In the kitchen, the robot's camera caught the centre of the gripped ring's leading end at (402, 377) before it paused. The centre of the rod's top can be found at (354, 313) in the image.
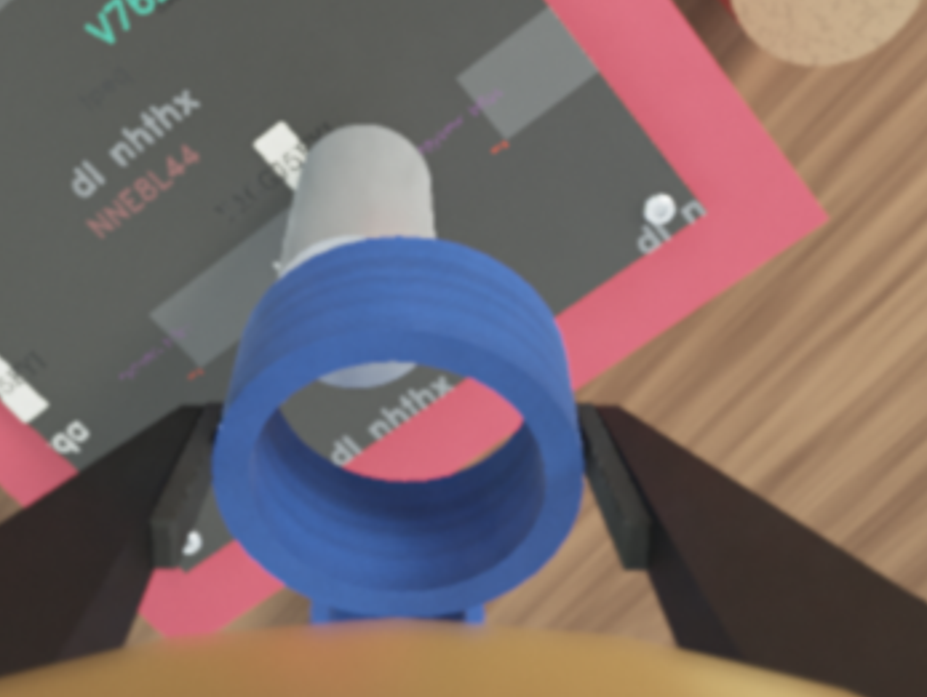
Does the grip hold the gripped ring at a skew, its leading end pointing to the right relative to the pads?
Yes

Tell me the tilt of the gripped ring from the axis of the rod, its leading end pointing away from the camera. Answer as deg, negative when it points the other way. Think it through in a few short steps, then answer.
Leading end at (402, 377)
10 mm back along its center line: (399, 432)
If it were straight, that would be at (402, 423)
The difference has a component of 10.1 px further from the camera
At about 8.05 px/mm, that's 10.1 / 8.05 = 1.3 mm
Its tail end leans asin(1.3 / 10) = 7° that way, so its leading end points nearer to the camera
So: -7

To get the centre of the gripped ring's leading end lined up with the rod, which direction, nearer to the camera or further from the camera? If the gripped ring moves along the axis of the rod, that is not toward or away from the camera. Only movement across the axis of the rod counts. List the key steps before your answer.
Leading end at (402, 377), rod at (354, 313)
Gap along the axis ≈ 9.2 mm
Pushed straight on, it lands at (401, 341)
Its miss has a component of 25.8 px further from the camera
Scale that way ≈ 7.39 px/mm
Offset = 25.8 / 7.39 = 3.5 mm
So: Nearer

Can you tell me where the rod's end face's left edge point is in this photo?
(270, 311)

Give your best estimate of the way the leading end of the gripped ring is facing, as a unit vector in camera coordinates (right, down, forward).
[0.04, -0.49, 0.87]

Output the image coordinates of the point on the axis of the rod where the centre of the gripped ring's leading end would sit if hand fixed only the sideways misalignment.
(352, 349)
